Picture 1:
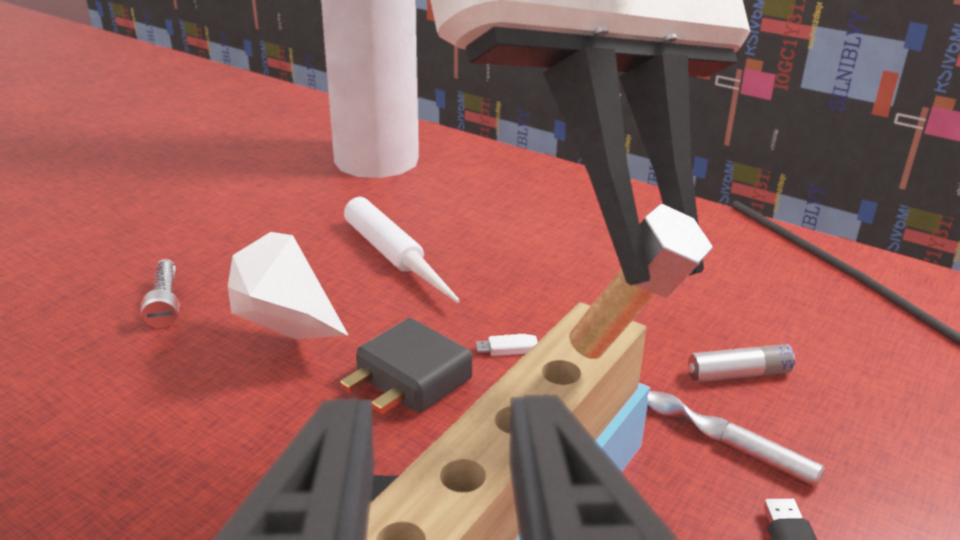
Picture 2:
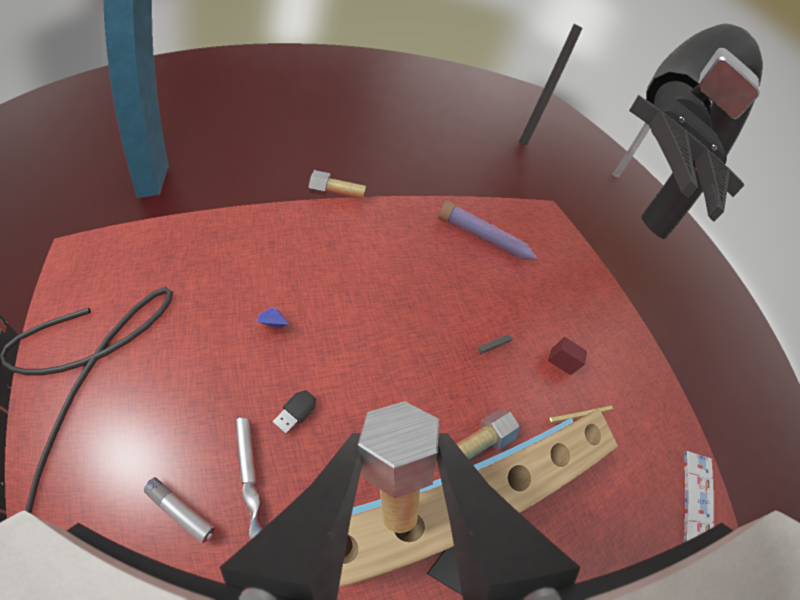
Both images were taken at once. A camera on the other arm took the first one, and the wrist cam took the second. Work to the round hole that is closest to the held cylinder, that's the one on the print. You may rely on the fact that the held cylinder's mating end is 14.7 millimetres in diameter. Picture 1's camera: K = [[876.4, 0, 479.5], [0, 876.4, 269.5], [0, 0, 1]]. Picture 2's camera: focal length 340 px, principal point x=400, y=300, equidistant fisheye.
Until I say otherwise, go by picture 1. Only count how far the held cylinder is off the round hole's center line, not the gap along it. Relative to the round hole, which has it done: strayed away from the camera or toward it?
away
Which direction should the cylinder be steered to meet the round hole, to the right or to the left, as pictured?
It should be steered to the left.
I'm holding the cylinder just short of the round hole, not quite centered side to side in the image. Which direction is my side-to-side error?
Rightward.
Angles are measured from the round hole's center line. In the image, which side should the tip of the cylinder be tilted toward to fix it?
Right
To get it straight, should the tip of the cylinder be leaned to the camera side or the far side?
Lean it 9° to the camera side.
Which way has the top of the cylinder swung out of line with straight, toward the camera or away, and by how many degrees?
Toward the camera, 9°
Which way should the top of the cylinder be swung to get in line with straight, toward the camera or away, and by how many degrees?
Away from the camera, 9°
